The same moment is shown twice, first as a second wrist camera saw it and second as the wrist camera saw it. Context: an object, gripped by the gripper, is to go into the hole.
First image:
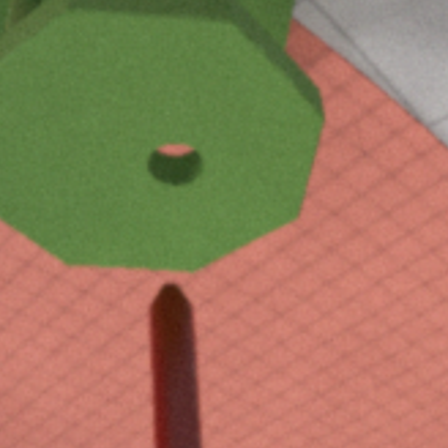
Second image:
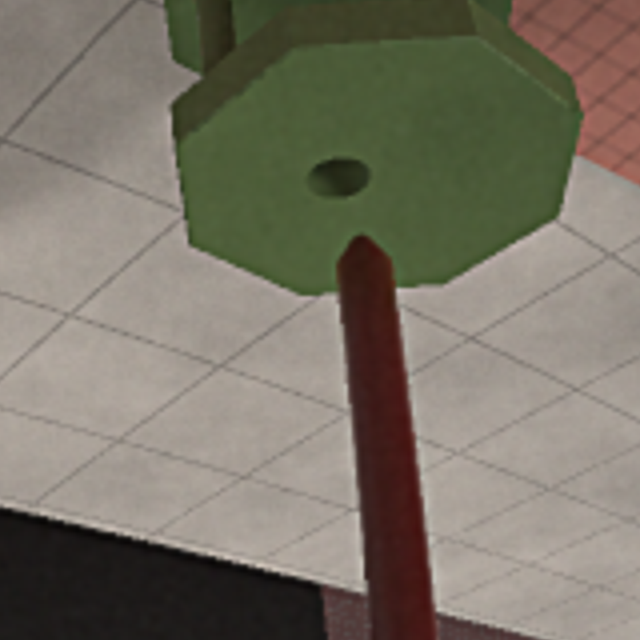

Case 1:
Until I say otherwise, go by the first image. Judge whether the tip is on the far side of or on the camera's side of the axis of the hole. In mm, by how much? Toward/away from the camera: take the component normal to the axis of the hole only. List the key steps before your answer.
The first image: tip at (170, 287), hole at (175, 165)
The second image: tip at (361, 242), hole at (338, 178)
Let g be the gap along the axis, d the offset away from the first image's camera, and s the offset to the right in the first image
s ≈ -1.3 mm
In the first image it looks 18.2 mm out along the axis: 0.66 g + 0.75 d = 18.2
In the second image it looks 7.9 mm out along the axis: 0.78 g - 0.63 d = 7.9
Solving: g = 17.4 mm, d = 9.0 mm
Answer: Far side, 9.0 mm
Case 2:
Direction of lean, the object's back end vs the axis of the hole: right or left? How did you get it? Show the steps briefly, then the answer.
Tip at (170, 287)
20 mm back along its center line: (176, 406)
If it were straight, that would be at (171, 396)
The difference has a component of 5.3 px right
At about 7.3 px/mm, that's 5.3 / 7.3 = 0.7 mm
Its back end leans asin(0.7 / 20) = 2° that way, so its tip points left
Answer: Right
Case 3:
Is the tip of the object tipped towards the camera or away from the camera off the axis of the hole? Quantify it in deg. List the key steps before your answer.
Tip at (170, 287)
20 mm back along its center line: (176, 406)
If it were straight, that would be at (171, 396)
The difference has a component of 10.5 px away from the camera
At about 4.14 px/mm, that's 10.5 / 4.14 = 2.5 mm
Its back end leans asin(2.5 / 20) = 7° that way, so its tip points towards the camera
Answer: Towards, 7 degrees
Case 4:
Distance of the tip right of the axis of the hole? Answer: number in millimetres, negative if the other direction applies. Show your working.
Tip at (170, 287), hole at (175, 165)
Gap along the axis ≈ 17.5 mm
Pushed straight in, it lands at (168, 206)
Its miss has a component of 8.5 px left
Scale that way ≈ 6.52 px/mm
Offset = 8.5 / 6.52 = 1.3 mm
Answer: -1.3
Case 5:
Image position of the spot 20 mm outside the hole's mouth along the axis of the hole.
(178, 258)
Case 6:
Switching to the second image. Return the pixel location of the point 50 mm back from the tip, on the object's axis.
(402, 618)
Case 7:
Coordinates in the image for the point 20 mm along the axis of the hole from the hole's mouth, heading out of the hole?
(359, 302)
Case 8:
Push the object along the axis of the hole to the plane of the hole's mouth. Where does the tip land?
(341, 133)
